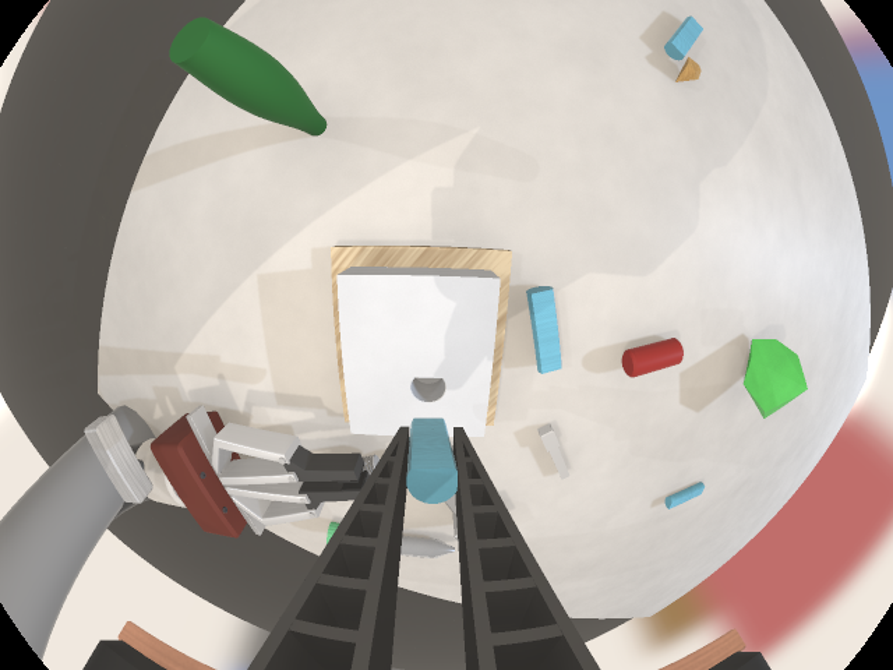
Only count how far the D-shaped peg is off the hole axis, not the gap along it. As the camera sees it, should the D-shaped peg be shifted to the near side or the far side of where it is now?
the near side

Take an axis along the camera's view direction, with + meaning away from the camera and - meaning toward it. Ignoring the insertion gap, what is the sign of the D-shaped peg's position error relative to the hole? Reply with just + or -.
+

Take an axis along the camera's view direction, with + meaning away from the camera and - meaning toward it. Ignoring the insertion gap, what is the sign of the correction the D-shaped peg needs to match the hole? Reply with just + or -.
-

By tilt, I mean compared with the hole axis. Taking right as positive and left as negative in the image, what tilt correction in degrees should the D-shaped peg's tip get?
2°

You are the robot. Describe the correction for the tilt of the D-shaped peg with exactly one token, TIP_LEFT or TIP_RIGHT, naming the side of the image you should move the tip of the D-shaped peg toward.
TIP_RIGHT

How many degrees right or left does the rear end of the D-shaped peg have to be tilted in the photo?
2° left.

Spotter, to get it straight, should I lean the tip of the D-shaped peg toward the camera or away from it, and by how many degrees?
Toward the camera, 18°

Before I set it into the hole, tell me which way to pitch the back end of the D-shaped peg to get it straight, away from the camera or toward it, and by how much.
Away from the camera by 18°
